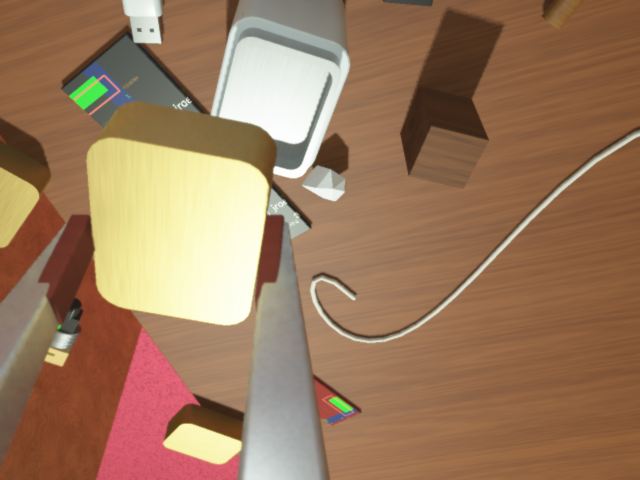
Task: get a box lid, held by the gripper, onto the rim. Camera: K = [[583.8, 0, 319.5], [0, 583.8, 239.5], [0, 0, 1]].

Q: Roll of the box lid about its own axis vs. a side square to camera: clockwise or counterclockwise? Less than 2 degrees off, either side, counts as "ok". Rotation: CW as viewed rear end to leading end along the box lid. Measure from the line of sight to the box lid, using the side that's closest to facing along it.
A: Counterclockwise
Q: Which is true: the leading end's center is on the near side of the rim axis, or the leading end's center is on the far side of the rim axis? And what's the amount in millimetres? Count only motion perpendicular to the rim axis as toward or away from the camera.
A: Near side, 3.3 mm
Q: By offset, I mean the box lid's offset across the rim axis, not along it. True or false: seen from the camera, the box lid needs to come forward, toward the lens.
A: False
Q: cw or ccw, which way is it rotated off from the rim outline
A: ccw
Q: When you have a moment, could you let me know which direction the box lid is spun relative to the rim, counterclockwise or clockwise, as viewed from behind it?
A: Counterclockwise
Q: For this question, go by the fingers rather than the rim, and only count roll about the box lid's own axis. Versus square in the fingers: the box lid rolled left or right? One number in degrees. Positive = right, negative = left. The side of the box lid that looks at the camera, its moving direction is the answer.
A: 10.7
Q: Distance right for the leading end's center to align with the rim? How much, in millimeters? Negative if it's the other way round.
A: 19.0
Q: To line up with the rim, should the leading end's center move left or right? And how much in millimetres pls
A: Right, 19.0 mm
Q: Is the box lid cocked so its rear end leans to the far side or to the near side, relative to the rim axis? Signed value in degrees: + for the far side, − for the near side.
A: -0.3
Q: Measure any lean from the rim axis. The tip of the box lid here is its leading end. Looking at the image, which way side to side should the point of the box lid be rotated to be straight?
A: Left
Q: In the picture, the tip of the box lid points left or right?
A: right
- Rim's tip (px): (273, 113)
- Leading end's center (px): (192, 200)
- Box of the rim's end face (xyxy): [209, 32, 345, 180]
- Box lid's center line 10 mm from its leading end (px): (183, 224)
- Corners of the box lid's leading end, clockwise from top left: (111, 95), (281, 128), (255, 284), (118, 260)
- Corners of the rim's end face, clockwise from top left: (239, 32), (345, 65), (302, 180), (209, 155)
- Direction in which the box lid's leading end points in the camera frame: [0.05, -0.64, 0.77]
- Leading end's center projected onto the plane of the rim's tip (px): (221, 92)
